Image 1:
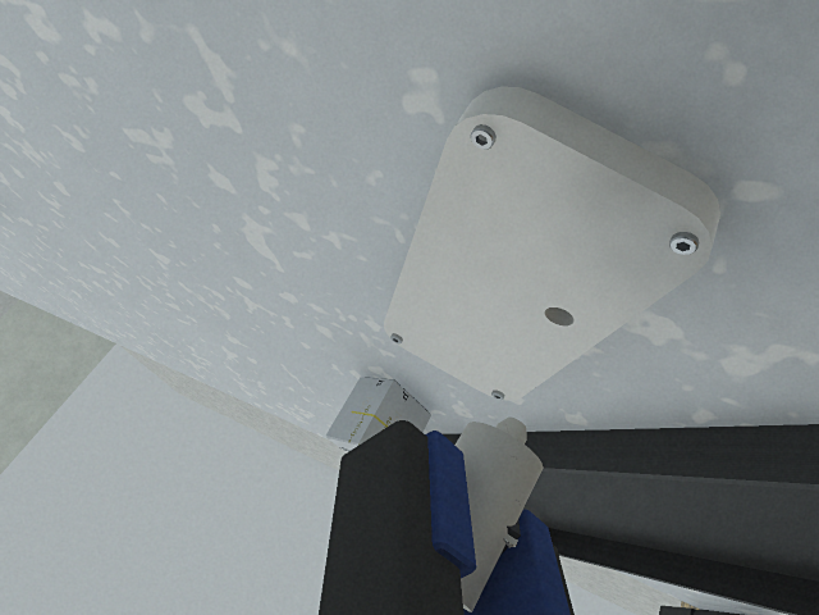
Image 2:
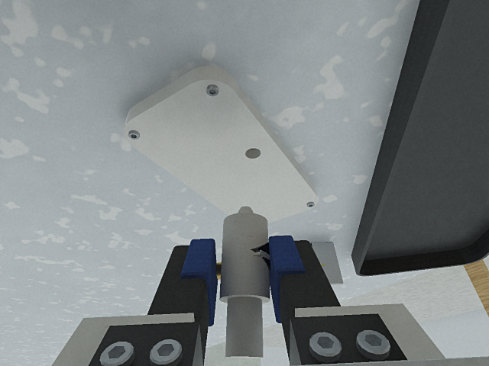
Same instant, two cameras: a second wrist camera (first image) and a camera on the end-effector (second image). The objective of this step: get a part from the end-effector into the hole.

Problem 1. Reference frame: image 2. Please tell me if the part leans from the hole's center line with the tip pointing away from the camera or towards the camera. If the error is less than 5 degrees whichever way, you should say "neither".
neither
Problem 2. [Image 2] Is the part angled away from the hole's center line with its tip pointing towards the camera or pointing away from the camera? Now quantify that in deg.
towards, 4 degrees
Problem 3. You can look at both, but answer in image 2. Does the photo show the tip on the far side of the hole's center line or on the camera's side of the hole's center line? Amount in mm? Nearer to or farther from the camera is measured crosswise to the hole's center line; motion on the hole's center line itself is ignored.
camera's side, 5.4 mm
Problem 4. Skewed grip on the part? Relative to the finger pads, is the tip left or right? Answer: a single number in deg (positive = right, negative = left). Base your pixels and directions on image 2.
3
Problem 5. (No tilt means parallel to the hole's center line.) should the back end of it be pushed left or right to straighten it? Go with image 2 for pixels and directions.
right
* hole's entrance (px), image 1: [559, 316]
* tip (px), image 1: [516, 423]
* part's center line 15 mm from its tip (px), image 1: [475, 498]
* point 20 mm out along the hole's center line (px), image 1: [526, 395]
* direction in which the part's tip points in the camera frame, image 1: [0.54, -0.73, 0.43]
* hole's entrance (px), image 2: [253, 153]
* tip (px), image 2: [245, 208]
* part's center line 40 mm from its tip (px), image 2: [244, 341]
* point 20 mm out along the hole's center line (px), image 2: [257, 194]
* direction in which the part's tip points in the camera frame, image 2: [0.01, -0.85, 0.53]
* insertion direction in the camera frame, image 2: [-0.06, -0.81, 0.58]
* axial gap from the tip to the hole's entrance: 28.8 mm
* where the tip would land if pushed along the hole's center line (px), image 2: [240, 145]
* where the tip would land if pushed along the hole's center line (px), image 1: [567, 299]
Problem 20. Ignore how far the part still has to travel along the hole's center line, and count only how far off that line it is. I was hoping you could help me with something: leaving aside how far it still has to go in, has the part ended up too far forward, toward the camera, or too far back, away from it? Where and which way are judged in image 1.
forward
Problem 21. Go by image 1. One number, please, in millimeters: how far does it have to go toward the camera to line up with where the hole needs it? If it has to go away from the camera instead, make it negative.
-7.1 mm
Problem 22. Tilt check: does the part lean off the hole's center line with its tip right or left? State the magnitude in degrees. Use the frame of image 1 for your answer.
right, 6 degrees
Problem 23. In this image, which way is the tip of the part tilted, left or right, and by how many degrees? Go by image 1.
Right, 6 degrees
